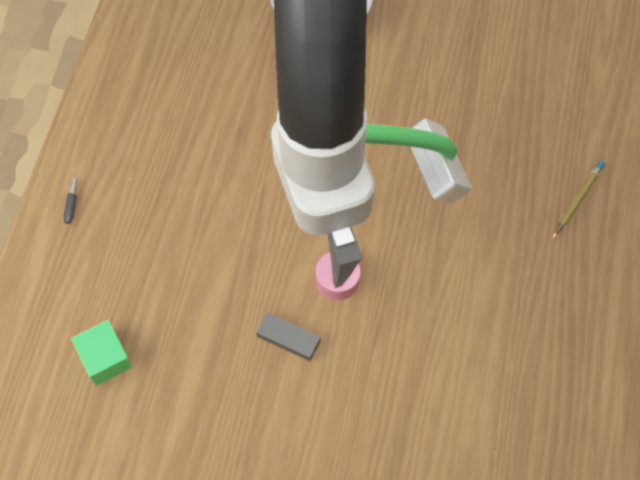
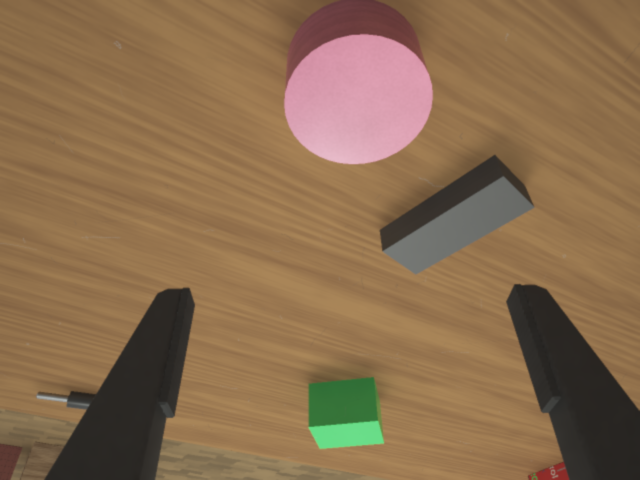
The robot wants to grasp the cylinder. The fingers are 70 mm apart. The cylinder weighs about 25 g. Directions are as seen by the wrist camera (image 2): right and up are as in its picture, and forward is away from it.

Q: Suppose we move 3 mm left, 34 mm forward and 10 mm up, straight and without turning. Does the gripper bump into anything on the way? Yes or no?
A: No

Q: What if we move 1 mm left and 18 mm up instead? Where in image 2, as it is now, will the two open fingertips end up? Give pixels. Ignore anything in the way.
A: (188, 212) and (505, 209)

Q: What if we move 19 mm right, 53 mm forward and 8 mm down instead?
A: (292, 302) and (506, 299)

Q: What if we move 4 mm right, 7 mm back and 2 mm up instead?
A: (206, 288) and (542, 284)
